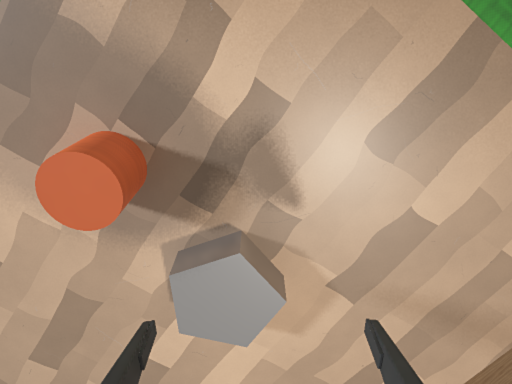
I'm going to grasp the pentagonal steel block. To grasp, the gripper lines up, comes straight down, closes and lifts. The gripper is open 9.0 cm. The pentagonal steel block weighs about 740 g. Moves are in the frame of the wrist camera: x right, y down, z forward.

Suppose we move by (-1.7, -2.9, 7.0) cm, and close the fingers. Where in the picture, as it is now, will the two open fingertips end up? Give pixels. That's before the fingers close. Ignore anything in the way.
(161, 237) and (303, 236)

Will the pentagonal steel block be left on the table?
Yes

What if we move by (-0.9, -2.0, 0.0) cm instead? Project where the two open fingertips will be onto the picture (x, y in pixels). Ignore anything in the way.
(135, 279) and (343, 278)

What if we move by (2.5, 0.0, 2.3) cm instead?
(218, 308) and (399, 307)
